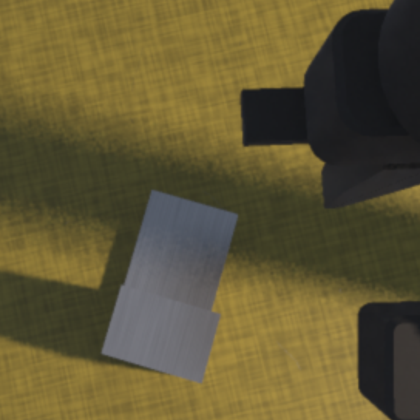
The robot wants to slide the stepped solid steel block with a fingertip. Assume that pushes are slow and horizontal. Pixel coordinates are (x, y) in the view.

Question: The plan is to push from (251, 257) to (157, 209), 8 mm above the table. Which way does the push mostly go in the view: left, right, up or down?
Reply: left

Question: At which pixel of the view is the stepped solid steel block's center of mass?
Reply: (164, 313)

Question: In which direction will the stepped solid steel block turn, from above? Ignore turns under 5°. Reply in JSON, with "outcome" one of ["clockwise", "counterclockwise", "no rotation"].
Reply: {"outcome": "counterclockwise"}
